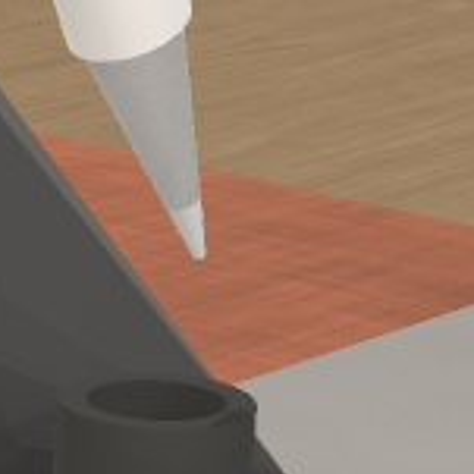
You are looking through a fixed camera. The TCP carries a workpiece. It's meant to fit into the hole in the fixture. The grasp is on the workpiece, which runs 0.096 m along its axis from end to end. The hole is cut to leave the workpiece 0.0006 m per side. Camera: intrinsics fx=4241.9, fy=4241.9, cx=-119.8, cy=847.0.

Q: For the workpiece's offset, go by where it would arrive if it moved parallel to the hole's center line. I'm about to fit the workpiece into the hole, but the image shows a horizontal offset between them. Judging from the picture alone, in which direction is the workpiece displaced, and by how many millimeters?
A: Right, 2 mm.
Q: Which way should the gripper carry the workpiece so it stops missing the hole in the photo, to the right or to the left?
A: It should carry it to the left.
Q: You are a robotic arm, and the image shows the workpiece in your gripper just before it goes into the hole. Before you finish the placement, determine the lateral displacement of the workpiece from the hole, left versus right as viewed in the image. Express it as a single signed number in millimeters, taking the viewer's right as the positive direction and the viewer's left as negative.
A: +2 mm
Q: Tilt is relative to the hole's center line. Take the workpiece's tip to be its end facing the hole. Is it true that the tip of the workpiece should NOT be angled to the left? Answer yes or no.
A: no
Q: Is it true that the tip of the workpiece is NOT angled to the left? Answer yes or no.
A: yes
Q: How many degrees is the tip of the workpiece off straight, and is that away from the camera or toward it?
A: 19.1°, away from the camera
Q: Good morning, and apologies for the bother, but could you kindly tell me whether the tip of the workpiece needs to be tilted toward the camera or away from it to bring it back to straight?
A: Toward
